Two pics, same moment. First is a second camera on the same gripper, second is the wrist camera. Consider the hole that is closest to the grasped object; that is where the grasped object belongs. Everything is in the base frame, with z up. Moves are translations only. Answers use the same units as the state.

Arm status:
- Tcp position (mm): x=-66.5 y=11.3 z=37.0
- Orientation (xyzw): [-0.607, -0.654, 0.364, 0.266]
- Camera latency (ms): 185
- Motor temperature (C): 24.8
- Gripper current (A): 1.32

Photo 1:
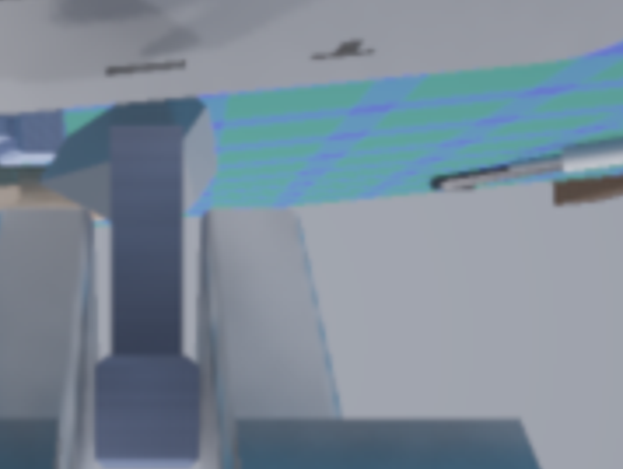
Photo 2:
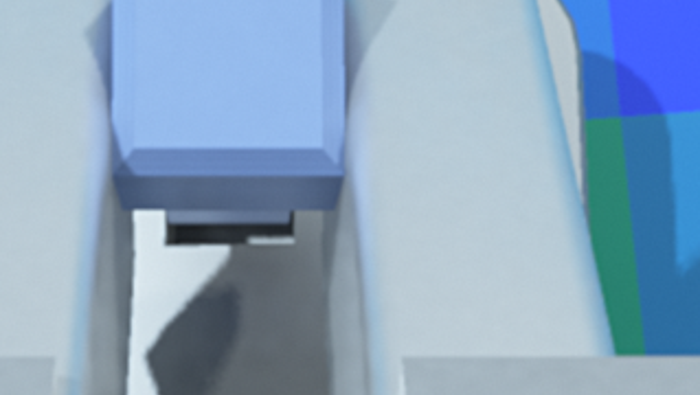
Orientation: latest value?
[-0.607, -0.654, 0.364, 0.266]
